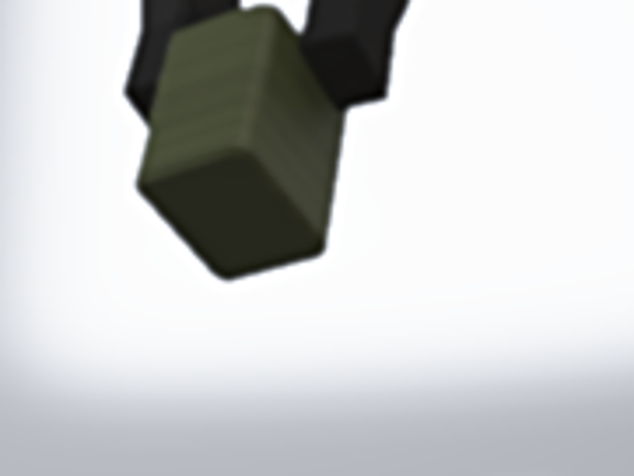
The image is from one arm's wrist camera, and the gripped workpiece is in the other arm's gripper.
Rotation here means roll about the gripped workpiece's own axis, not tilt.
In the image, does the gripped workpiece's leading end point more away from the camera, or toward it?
Toward
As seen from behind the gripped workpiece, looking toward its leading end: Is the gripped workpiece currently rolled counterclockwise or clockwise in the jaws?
Clockwise
